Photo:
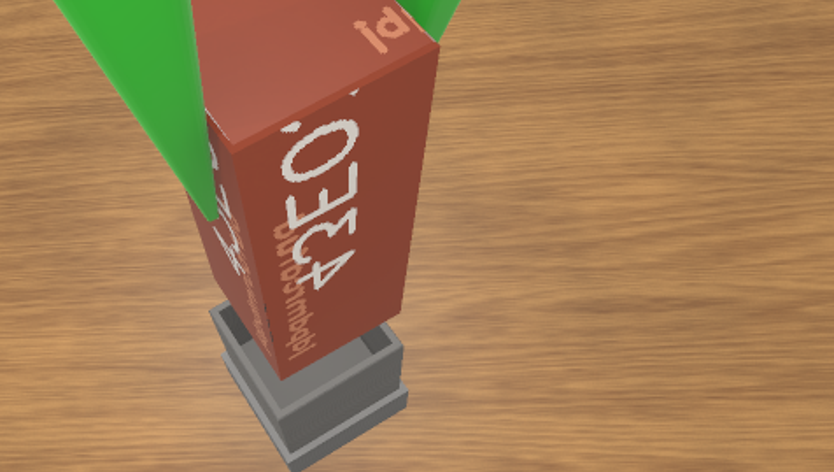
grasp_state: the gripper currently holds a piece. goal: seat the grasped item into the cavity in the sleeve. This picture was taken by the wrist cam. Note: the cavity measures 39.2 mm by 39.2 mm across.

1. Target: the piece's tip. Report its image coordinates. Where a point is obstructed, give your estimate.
[305, 296]

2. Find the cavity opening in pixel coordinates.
[303, 327]

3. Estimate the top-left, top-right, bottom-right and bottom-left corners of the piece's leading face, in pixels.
[218, 280], [326, 221], [396, 313], [282, 378]

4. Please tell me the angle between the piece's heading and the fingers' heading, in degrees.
5

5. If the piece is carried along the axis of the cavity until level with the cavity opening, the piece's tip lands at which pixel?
[312, 340]

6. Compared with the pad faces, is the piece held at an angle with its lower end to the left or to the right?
right

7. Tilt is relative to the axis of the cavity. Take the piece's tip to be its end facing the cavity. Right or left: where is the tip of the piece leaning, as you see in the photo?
left

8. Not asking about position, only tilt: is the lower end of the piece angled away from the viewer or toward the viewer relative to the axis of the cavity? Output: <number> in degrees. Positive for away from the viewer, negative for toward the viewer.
-1

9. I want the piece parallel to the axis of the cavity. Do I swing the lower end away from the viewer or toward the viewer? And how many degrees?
1 deg away

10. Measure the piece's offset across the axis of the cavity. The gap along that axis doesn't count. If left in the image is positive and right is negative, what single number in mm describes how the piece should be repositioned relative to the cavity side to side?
+2.1 mm

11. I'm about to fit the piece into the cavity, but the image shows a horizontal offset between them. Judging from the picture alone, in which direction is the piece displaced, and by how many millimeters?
Right, 2.1 mm.

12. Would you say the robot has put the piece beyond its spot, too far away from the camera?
No

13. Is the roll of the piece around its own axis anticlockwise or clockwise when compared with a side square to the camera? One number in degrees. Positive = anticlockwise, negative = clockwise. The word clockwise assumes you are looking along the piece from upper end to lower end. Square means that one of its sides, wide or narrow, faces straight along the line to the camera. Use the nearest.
26
